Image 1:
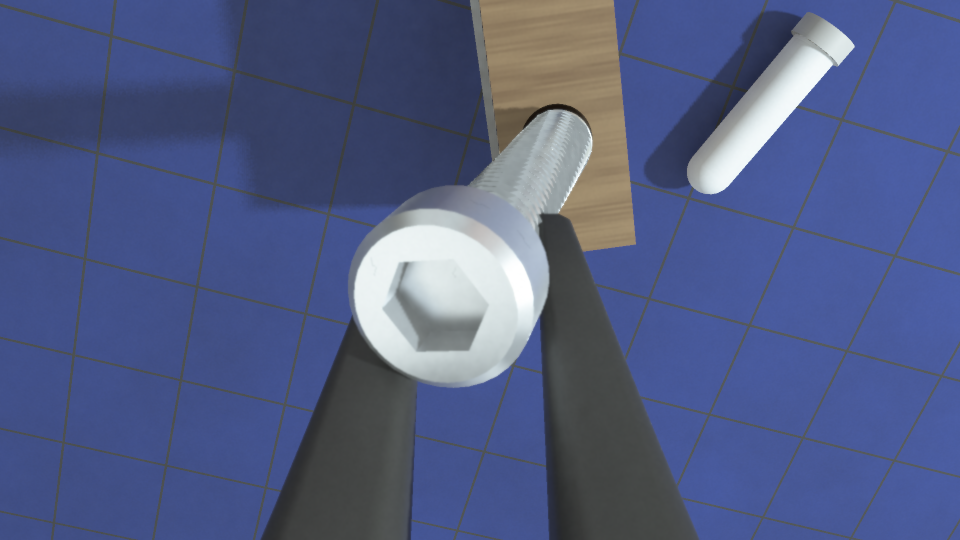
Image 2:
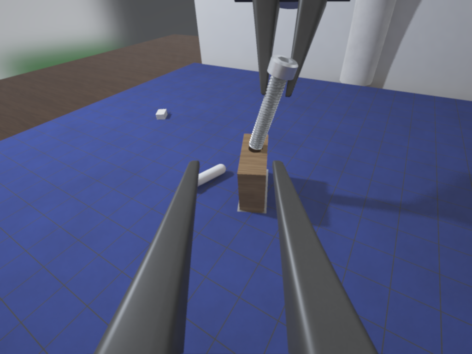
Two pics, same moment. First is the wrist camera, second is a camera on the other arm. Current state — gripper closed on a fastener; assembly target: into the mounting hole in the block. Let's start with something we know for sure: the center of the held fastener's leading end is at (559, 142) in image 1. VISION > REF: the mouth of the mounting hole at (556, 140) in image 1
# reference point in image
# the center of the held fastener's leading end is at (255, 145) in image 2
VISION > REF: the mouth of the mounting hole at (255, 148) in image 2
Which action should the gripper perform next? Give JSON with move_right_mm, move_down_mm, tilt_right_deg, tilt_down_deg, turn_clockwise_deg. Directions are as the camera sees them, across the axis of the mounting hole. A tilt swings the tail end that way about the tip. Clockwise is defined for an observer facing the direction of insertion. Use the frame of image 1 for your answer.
{"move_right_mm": -0.3, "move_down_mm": -0.2, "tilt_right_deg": 15, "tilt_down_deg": -5, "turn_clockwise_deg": 0}
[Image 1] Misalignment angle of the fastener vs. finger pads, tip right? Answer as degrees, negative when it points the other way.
+15
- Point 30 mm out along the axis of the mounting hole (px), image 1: (570, 159)
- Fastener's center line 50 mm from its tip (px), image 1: (511, 205)
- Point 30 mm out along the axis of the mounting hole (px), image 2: (255, 125)
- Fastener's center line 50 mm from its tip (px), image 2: (269, 105)
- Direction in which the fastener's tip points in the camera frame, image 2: [-0.22, 0.70, 0.68]
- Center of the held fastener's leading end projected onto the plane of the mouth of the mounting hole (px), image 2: (255, 148)
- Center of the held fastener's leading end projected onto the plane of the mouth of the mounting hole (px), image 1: (557, 140)
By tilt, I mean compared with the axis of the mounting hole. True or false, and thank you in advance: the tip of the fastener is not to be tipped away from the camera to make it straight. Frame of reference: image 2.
False
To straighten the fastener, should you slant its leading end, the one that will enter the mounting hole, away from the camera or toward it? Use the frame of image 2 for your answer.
away
